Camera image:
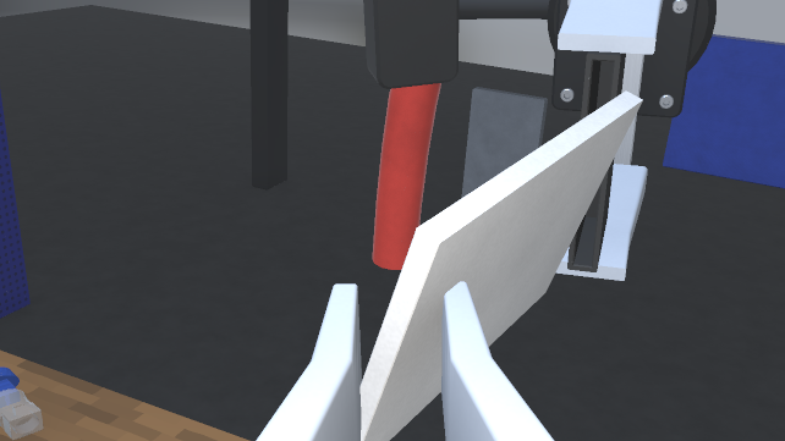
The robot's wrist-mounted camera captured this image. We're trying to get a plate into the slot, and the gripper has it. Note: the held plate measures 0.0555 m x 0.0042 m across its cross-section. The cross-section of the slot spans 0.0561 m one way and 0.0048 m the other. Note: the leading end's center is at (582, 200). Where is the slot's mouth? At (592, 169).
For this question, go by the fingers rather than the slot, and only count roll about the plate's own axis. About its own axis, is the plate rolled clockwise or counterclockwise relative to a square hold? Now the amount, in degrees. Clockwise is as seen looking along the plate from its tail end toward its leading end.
Clockwise, 20°
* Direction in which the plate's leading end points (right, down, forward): [0.56, -0.41, 0.72]
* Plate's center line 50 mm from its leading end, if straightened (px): (554, 305)
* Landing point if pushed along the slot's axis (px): (593, 160)
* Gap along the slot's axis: 26 mm

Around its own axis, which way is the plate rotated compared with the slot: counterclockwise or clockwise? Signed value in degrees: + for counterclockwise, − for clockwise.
-20

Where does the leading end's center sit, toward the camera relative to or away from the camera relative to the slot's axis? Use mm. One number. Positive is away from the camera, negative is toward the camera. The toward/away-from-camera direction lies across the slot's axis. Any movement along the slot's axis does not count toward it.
-2

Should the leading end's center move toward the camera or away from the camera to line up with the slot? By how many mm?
Away, 2 mm
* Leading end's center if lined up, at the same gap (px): (581, 210)
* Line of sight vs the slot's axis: 21°
